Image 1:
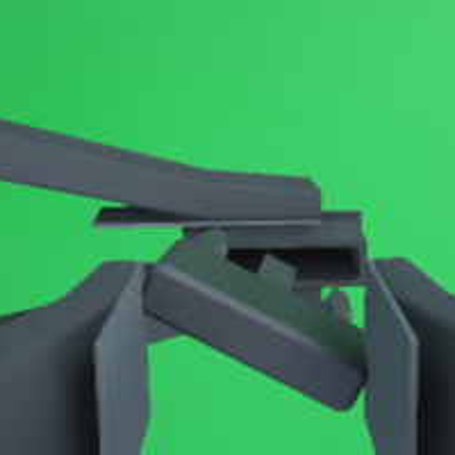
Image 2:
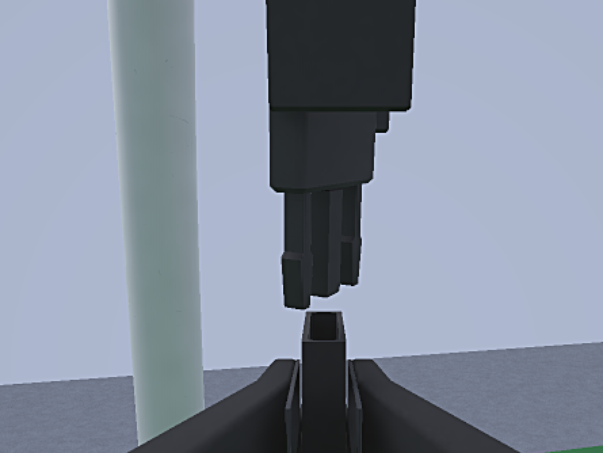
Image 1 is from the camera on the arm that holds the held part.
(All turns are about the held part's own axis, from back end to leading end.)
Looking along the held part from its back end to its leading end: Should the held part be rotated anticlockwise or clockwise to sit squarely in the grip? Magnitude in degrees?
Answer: Anticlockwise, 27.1°
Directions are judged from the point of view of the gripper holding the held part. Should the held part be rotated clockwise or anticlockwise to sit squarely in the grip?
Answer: Anticlockwise
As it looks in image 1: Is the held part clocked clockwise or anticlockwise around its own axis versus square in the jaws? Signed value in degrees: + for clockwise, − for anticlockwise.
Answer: 27.1
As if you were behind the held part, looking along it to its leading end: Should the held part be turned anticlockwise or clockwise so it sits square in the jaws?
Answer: Anticlockwise
